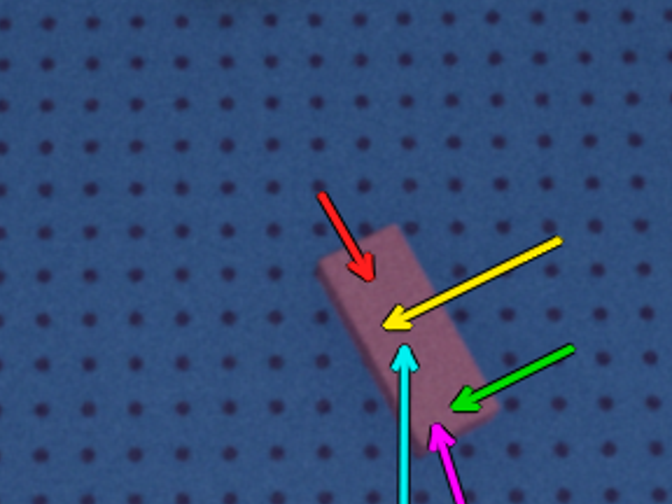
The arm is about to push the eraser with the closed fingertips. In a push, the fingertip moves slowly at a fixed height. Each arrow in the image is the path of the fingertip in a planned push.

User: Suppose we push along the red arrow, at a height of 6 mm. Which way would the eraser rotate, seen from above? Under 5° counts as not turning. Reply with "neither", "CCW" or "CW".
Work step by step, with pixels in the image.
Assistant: The push goes from [321, 195] to [369, 276].
In the image, it goes mostly down.
The center of mass is at [406, 341].
The push's line passes through the center of mass.
Pushing down, through the center of mass, slides it with almost no turn.
Answer: neither
